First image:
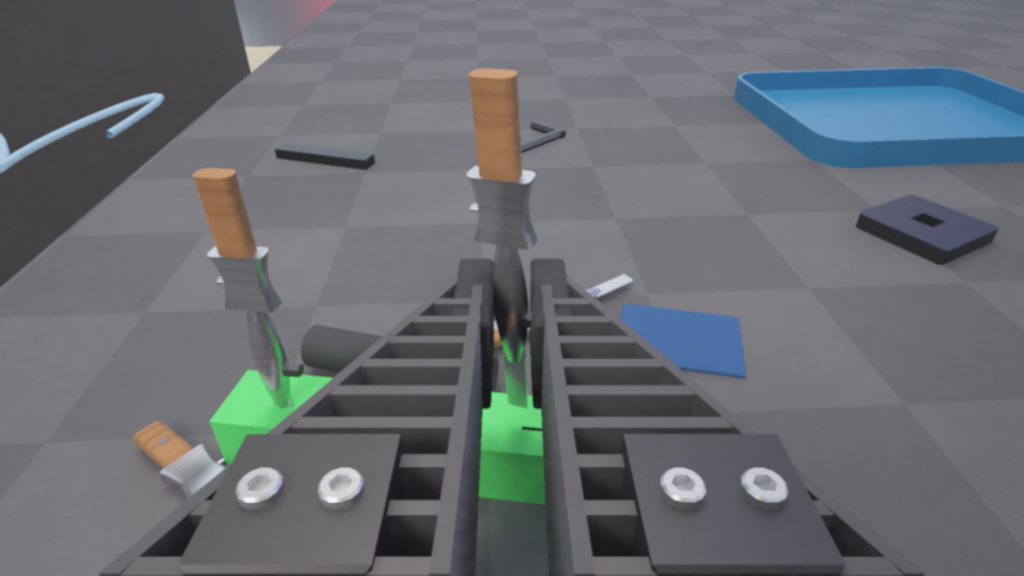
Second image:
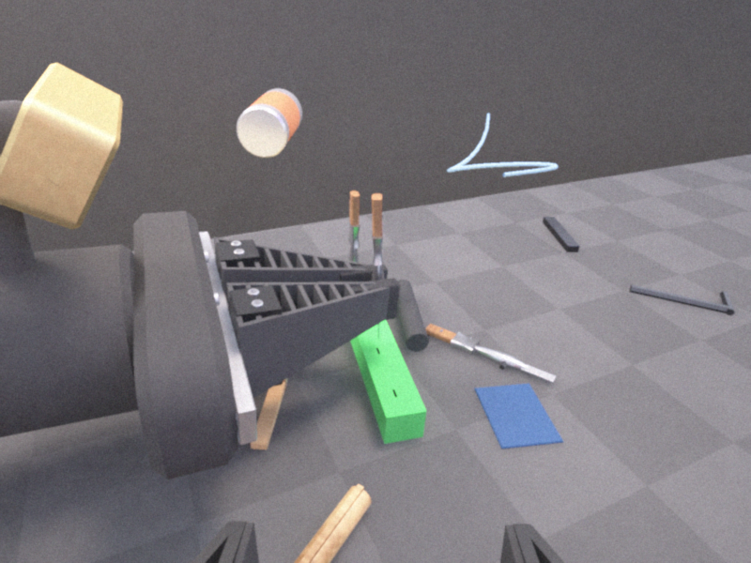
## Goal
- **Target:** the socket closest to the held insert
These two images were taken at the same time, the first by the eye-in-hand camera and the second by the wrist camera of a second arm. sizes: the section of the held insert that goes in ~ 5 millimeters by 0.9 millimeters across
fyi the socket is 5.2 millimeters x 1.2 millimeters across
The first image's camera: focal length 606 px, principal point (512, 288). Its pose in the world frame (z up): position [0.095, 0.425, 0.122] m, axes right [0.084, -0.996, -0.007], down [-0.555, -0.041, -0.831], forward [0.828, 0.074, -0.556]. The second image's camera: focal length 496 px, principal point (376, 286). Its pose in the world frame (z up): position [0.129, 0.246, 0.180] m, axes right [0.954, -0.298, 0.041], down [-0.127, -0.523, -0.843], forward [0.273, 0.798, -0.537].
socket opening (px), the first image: (532, 428)
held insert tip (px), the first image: (518, 405)
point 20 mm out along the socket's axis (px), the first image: (533, 363)
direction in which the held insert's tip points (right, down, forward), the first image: [0.06, 0.81, 0.59]
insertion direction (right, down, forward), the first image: [0.01, 0.83, 0.56]
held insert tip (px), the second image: (378, 336)
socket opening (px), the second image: (378, 350)
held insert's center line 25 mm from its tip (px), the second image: (378, 294)
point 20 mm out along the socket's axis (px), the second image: (379, 319)
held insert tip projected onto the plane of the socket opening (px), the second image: (378, 346)
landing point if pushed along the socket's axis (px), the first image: (518, 424)
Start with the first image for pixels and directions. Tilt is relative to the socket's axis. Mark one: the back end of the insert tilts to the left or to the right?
left
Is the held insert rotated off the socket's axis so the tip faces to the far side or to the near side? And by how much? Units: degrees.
2 deg to the far side
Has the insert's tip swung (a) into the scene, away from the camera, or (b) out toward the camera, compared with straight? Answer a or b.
a
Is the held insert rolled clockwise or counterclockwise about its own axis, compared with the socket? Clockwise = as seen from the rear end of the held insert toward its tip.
clockwise
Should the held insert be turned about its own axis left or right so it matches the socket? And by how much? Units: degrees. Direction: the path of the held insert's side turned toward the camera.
14 deg right
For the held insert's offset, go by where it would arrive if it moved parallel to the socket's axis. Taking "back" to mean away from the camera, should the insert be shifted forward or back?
forward
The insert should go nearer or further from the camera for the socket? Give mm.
Nearer, 1 mm.
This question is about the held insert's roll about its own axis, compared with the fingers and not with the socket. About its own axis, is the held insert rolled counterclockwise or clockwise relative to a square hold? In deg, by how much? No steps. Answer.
22 deg clockwise
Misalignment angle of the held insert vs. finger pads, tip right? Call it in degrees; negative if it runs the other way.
+3
